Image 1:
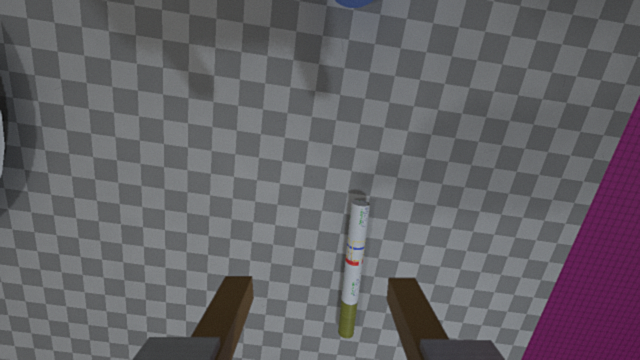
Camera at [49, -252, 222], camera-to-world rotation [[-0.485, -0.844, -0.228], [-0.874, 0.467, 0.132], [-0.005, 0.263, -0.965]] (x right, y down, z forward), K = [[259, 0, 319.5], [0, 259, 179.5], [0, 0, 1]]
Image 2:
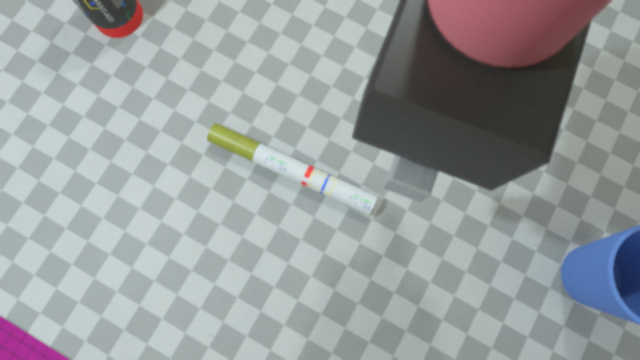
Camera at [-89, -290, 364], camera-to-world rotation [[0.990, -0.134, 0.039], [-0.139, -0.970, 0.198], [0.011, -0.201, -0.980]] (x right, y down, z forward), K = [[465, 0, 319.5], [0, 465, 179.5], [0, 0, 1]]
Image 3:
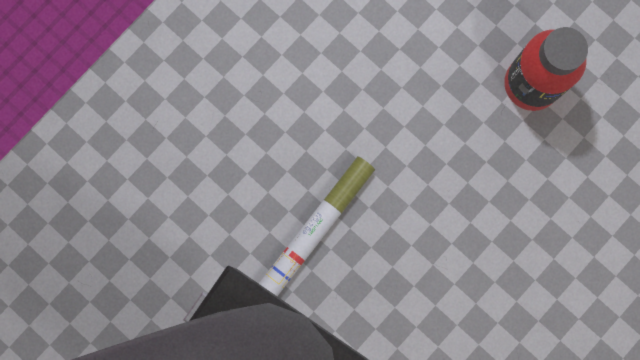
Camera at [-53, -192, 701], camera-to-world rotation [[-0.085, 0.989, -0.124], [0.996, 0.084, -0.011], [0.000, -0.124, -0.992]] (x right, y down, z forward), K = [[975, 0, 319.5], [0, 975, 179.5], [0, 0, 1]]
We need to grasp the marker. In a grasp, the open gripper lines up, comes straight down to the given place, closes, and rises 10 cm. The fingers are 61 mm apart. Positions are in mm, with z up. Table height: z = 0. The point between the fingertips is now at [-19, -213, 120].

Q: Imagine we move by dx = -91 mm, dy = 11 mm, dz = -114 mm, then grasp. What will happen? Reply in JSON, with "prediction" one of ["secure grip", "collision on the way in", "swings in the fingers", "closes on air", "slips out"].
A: {"prediction": "secure grip"}
